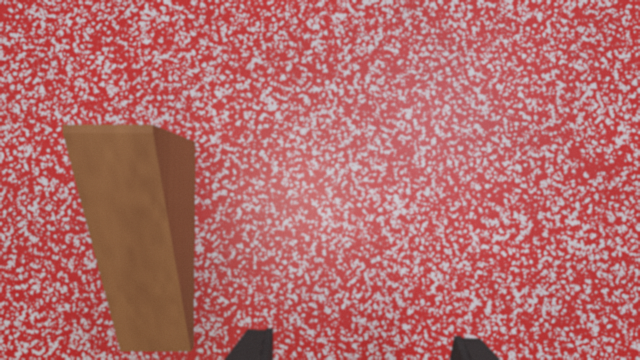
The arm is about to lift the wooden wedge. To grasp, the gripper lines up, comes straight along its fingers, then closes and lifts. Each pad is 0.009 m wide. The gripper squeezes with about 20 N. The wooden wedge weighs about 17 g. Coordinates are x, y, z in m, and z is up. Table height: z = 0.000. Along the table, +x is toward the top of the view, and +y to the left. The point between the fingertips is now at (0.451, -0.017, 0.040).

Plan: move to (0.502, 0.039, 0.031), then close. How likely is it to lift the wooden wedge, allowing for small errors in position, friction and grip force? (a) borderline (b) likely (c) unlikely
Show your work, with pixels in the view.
Open fingertips: (57, 125) and (216, 131)
Their height above the table: 0.031 m
Way in: clear.
The fingers overlap it by 0.004 m from their tips.
Width at the pads: 0.021 m
Once gripped, the pads press on it head-on.
Weight: about 17 g
Center of mass: (145, 217)
The pads can hold that.
Answer: b

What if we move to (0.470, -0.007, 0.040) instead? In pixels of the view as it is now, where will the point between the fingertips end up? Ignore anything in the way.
(319, 261)

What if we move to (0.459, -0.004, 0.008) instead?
(308, 282)

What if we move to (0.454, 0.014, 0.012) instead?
(245, 300)

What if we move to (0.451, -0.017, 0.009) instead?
(352, 308)
